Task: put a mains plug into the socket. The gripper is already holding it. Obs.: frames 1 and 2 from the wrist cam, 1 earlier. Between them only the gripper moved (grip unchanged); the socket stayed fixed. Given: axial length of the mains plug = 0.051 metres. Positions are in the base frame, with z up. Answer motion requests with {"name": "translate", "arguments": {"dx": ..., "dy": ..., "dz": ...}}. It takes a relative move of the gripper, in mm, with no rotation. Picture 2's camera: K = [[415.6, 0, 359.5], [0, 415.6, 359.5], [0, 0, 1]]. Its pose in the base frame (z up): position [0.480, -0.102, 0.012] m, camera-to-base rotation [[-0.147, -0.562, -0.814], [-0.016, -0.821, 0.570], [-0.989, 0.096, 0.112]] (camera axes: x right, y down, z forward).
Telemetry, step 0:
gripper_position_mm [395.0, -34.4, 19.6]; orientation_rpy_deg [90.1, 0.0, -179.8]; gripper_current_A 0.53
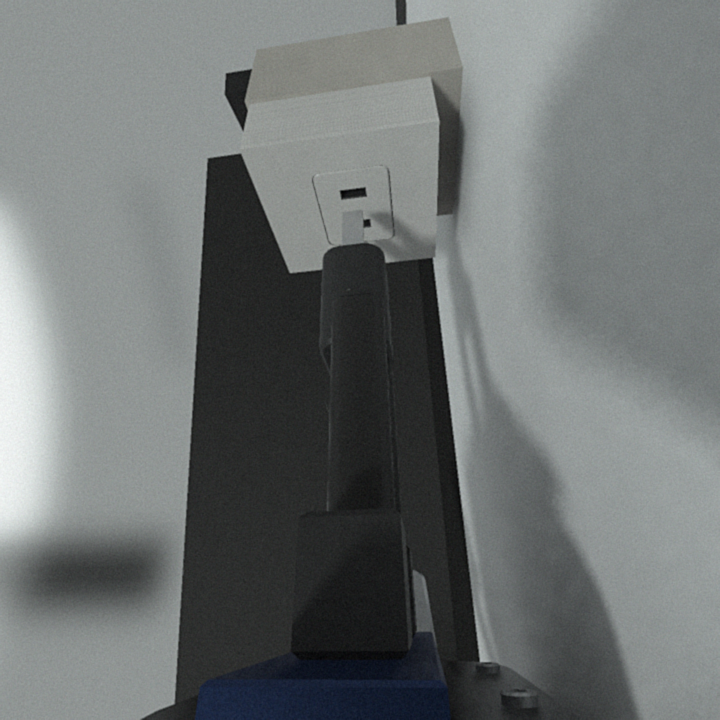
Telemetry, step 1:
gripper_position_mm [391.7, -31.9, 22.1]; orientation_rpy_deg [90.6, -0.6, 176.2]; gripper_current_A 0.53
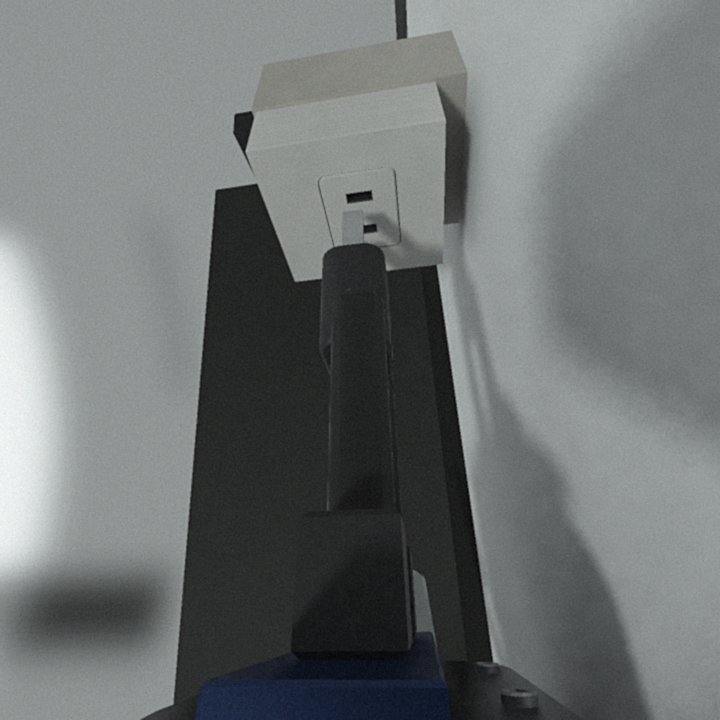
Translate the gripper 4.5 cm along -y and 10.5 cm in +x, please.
{"name": "translate", "arguments": {"dx": 105.0, "dy": -45.0, "dz": 0.0}}

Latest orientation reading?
[90.6, -0.6, 176.2]
